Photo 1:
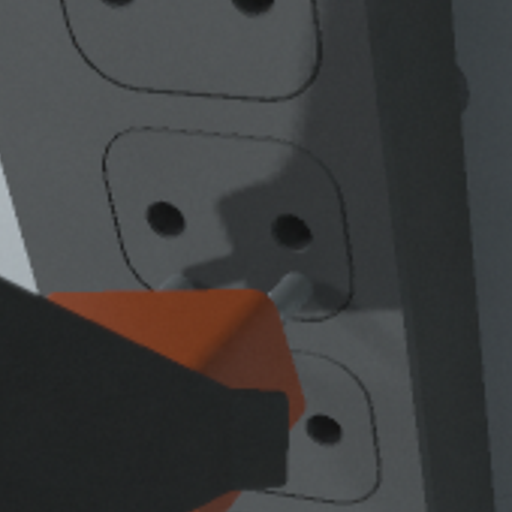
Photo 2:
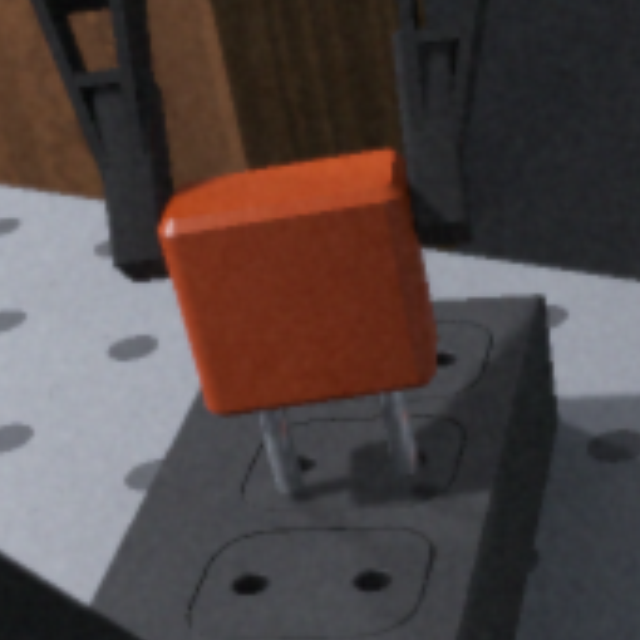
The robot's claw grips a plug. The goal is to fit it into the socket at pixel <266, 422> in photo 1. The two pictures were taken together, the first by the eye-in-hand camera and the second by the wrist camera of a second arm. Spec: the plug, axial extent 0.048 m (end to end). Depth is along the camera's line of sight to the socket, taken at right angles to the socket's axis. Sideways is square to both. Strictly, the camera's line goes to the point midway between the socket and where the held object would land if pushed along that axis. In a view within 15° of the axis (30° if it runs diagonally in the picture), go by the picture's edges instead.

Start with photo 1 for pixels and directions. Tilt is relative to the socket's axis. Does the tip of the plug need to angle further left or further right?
Further left
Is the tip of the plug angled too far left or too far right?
Too far right
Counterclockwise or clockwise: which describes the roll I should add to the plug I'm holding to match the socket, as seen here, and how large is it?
Clockwise, 9°.
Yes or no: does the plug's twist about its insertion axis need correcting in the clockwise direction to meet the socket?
Yes
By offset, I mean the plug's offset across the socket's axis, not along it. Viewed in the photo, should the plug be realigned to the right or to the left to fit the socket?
Right
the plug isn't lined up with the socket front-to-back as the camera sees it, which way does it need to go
back, away from the camera
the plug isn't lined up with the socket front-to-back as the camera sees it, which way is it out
forward, toward the camera
